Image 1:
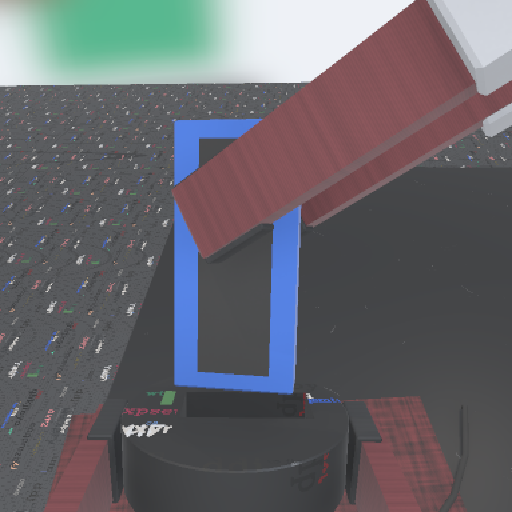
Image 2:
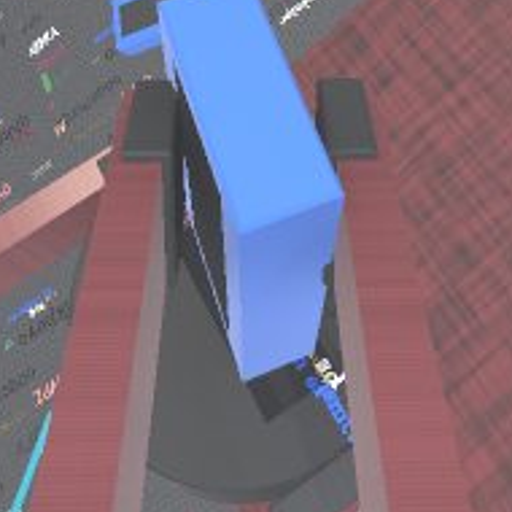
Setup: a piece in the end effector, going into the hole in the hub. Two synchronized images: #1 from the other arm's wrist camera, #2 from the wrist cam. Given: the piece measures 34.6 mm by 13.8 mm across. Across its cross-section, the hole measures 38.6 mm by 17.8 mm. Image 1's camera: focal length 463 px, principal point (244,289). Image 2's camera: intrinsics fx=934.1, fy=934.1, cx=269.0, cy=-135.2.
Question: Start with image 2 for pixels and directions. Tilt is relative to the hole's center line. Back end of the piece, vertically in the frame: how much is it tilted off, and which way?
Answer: 2°, up
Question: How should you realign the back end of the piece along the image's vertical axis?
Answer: Tilt it down
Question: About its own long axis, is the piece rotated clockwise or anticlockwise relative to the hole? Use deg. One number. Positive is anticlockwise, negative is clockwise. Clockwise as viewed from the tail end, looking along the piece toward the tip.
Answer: -10
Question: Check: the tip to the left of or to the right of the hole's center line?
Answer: left
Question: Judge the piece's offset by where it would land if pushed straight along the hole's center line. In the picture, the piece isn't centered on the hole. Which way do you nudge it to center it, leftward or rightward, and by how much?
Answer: Rightward, 1.5 mm
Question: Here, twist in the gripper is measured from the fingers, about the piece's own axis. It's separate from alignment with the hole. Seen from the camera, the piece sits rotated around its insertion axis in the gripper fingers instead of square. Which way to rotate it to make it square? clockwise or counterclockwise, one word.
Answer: clockwise
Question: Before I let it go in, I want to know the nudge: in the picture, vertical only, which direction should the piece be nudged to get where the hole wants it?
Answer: Down
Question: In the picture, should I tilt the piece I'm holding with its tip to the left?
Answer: No
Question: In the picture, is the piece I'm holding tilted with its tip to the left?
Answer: Yes
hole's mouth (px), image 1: (246,404)
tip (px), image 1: (236,383)
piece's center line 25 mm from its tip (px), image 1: (238,301)
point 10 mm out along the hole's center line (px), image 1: (247,373)
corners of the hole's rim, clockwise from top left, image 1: (186,391), (305,392), (314,418), (179,417)
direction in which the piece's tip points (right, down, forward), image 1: [-0.02, 0.99, 0.12]
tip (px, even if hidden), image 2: (246,274)
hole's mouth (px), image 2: (255,299)
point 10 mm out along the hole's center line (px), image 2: (252,285)
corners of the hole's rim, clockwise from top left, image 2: (170,238), (245,192), (348,367), (266,423)
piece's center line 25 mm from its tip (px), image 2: (245,228)
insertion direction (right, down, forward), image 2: [0.05, 0.63, 0.78]
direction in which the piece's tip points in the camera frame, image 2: [-0.01, 0.65, 0.76]
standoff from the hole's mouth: 6.7 mm
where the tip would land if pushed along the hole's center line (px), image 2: (248,284)
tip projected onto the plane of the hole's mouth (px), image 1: (236,403)
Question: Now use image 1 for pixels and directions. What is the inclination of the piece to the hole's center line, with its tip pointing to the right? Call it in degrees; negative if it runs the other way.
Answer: 0
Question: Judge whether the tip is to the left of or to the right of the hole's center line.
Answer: left
